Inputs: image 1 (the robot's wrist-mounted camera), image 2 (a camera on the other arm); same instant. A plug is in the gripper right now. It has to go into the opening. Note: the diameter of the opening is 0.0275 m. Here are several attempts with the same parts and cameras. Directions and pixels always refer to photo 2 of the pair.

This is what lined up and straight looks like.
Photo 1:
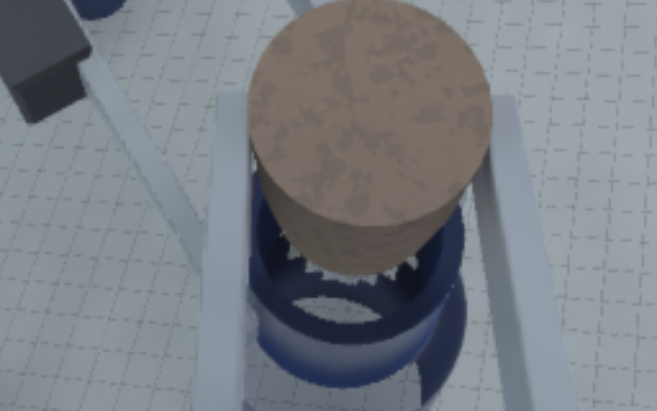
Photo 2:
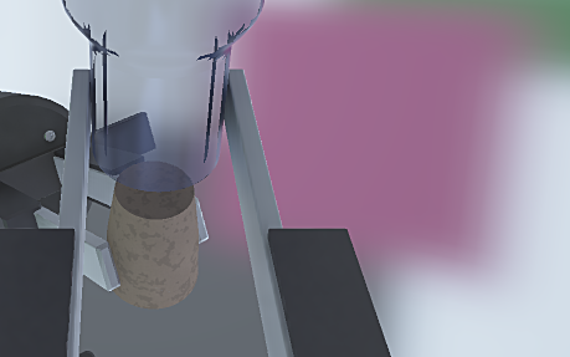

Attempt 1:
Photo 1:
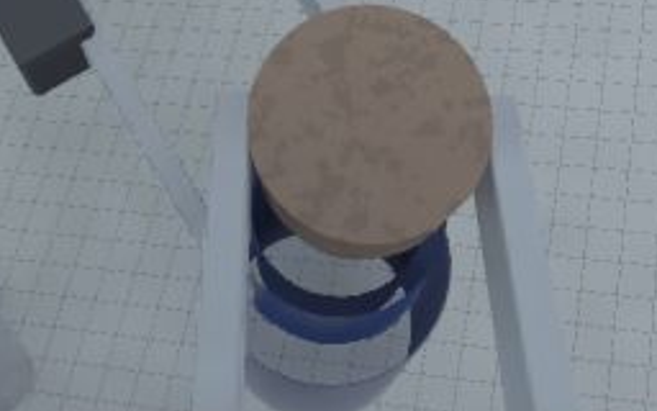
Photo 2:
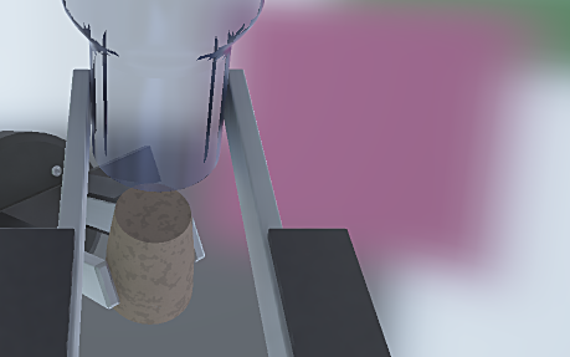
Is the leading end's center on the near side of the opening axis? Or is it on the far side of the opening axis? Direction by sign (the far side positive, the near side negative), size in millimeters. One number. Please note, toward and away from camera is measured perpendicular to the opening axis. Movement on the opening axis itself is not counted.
2.2

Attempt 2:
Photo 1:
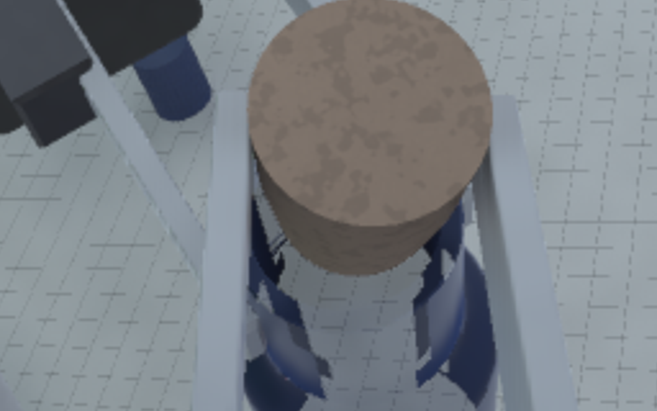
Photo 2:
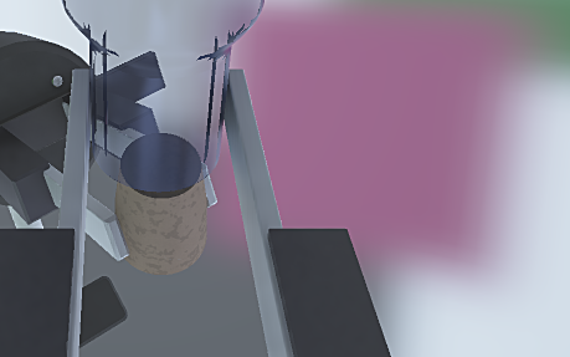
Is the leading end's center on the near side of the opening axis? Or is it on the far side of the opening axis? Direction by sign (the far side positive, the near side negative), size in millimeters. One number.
1.6

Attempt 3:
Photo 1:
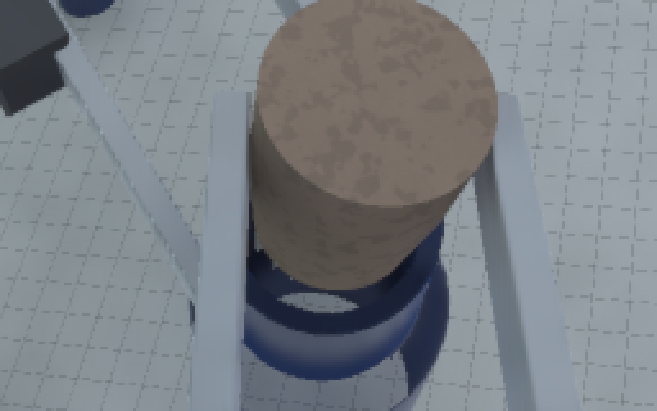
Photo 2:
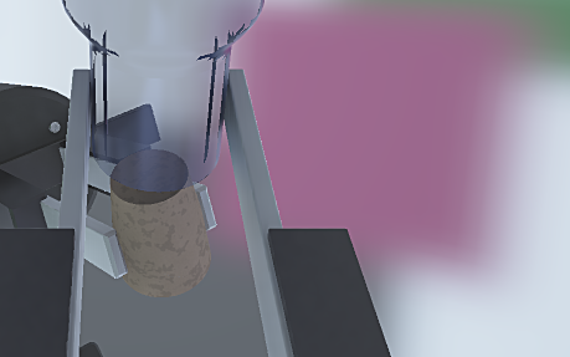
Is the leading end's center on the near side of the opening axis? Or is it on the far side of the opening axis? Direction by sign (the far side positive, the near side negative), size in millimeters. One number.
2.9
